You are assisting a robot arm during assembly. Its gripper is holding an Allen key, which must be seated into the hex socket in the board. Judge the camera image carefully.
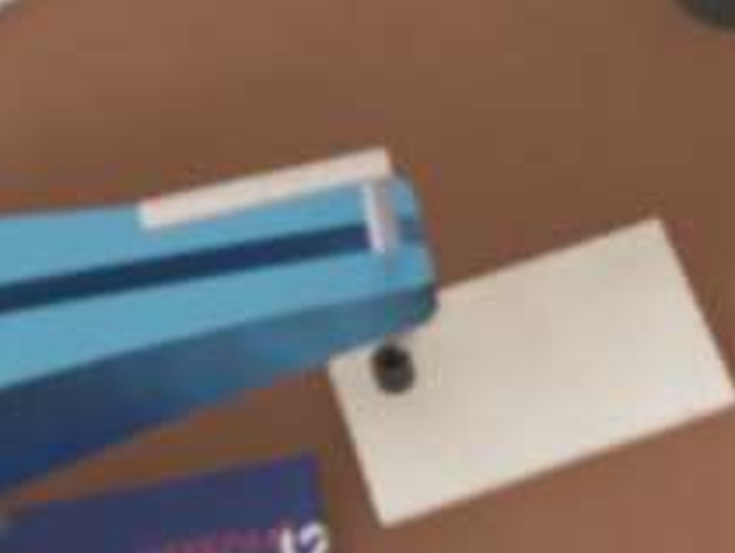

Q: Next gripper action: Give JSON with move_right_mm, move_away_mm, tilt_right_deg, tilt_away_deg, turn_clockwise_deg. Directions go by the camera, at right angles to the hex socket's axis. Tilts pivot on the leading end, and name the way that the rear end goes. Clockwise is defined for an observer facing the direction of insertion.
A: {"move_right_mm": -2.5, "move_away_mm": 2.5, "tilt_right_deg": -1, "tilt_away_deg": 16, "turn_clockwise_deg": -6}
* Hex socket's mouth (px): (390, 359)
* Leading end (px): (404, 340)
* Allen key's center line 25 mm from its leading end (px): (395, 287)
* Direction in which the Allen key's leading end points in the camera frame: [-0.03, 0.31, 0.95]
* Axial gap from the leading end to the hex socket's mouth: 8 mm
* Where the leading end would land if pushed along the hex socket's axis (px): (412, 369)
